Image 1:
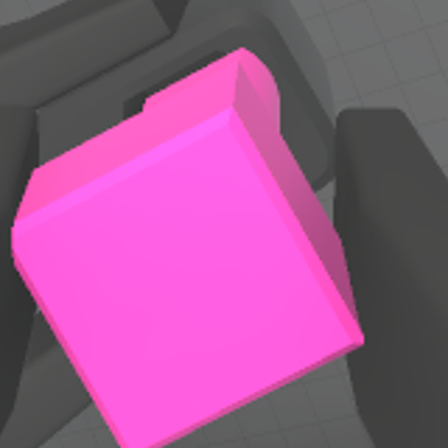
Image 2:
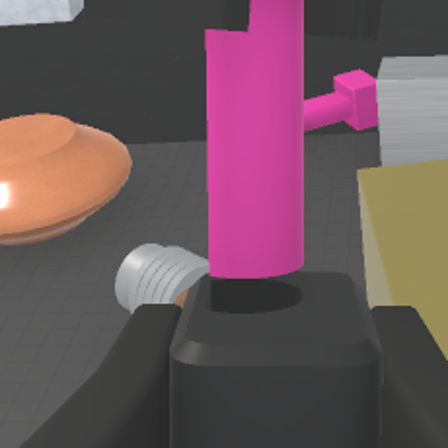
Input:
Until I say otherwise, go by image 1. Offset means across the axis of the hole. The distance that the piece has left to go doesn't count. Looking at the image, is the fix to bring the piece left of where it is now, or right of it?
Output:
The fix is to bring it left.

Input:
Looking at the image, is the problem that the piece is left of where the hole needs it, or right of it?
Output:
It's right of it.

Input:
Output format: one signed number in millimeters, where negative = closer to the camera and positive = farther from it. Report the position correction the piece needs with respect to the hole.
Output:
2.1
